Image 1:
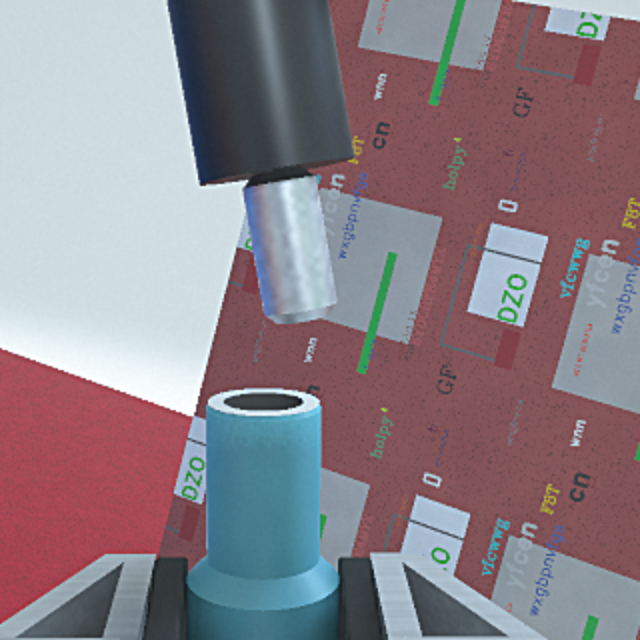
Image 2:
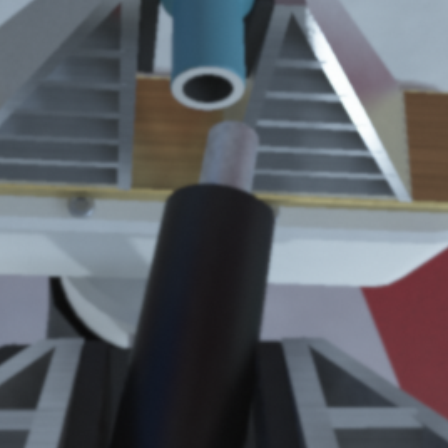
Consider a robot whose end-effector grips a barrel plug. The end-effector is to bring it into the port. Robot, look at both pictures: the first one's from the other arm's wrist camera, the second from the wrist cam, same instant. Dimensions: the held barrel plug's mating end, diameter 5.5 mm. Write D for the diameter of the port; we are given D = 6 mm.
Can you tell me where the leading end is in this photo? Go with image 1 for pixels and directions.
(302, 319)
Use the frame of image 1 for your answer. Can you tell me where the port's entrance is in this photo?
(263, 402)
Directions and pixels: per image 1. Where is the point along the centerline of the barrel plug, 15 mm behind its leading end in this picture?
(267, 117)
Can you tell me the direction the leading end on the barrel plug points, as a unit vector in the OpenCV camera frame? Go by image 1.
[0.17, 0.98, 0.07]
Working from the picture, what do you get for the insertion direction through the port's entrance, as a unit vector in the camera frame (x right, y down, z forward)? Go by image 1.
[0.00, 0.99, 0.14]
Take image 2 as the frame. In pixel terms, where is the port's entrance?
(207, 88)
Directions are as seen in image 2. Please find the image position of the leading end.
(234, 131)
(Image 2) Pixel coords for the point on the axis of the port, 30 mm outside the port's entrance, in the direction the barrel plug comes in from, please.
(210, 345)
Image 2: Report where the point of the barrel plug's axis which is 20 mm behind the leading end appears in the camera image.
(205, 294)
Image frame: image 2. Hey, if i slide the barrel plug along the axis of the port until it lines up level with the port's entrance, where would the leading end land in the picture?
(233, 86)
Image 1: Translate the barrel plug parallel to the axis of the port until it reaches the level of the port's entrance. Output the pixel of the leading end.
(302, 399)
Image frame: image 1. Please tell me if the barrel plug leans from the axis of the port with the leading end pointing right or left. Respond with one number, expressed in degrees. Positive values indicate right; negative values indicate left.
10
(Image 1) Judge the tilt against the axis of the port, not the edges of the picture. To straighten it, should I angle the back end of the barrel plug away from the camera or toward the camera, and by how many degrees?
Toward the camera, 4 degrees
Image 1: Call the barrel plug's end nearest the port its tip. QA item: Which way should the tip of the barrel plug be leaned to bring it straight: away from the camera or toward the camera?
The tip should be leaned 4° away from the camera.
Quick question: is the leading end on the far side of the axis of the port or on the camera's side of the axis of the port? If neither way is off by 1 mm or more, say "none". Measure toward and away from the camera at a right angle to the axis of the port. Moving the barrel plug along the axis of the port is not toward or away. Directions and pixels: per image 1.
none
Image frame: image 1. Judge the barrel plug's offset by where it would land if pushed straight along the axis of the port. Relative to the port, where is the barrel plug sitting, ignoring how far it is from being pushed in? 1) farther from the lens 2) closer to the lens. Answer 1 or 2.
1
